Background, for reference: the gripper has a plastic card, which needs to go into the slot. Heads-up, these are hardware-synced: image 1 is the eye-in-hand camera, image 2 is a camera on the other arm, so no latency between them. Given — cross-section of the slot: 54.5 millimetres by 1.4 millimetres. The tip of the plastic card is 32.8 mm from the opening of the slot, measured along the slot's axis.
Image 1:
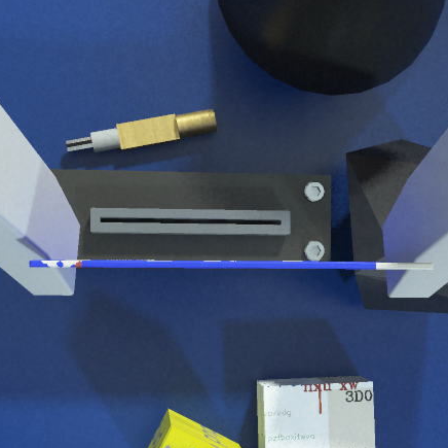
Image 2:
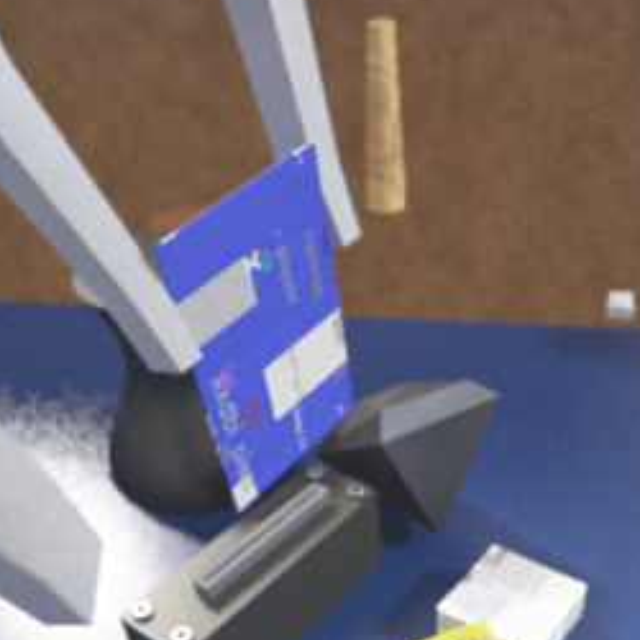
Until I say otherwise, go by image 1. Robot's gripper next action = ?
Tilt the plastic card's back end 7° right, pivoting on its leading end. Shift the plastic card 7.9 mm left and 13.2 mm up in the image. Then guide it straight in.
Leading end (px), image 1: [230, 262]
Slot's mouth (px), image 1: [191, 221]
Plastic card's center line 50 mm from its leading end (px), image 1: [230, 263]
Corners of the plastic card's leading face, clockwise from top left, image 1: [130, 260], [331, 261], [331, 264], [130, 263]
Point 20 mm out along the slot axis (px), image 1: [196, 215]
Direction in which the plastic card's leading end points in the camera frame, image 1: [0.01, 0.03, 1.00]
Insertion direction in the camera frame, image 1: [-0.11, 0.05, 0.99]
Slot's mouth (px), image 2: [263, 532]
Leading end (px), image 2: [298, 457]
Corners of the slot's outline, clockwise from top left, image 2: [205, 576], [313, 490], [316, 492], [208, 578]
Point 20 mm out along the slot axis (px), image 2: [255, 486]
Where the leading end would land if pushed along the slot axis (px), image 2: [308, 534]
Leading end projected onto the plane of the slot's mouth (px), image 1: [217, 265]

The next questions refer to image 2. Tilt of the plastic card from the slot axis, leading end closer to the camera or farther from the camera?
Farther

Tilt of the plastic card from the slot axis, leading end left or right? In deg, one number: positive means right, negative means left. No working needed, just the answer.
4

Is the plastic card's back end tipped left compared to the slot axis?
Yes
